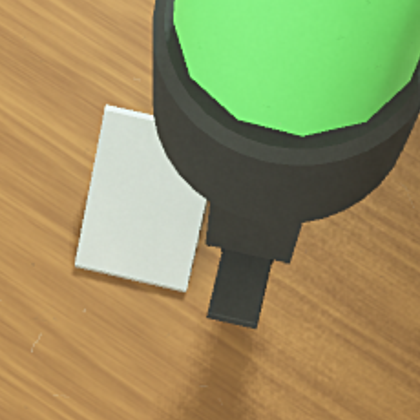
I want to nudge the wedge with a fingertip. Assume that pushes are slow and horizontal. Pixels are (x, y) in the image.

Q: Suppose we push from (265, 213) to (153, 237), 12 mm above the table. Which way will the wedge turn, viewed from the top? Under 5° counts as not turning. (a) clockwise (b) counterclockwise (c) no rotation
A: a
